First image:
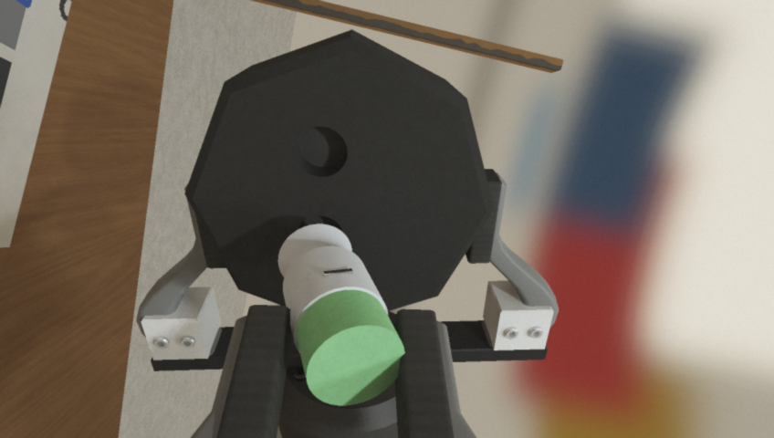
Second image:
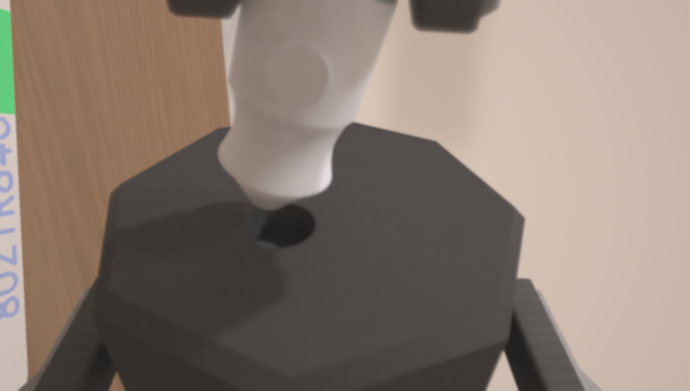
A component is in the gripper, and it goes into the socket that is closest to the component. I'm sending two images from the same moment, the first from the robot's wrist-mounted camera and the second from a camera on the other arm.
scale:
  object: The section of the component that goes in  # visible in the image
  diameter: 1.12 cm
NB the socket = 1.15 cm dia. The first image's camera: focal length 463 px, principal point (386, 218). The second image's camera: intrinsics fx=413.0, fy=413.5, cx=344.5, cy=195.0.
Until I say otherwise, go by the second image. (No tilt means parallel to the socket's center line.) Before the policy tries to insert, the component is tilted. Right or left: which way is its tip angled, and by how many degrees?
Left, 15 degrees

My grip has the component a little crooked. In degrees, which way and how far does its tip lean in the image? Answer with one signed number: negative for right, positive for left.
15°

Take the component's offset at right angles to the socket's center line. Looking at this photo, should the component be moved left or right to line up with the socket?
It should be moved right.

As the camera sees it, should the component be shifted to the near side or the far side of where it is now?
the near side

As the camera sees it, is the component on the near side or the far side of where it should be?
the far side

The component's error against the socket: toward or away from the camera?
Away

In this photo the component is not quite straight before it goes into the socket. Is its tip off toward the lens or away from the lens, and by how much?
Away from the lens, 3°

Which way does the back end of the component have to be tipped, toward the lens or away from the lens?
Away from the lens

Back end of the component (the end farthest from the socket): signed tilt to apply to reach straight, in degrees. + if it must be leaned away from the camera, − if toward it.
3°
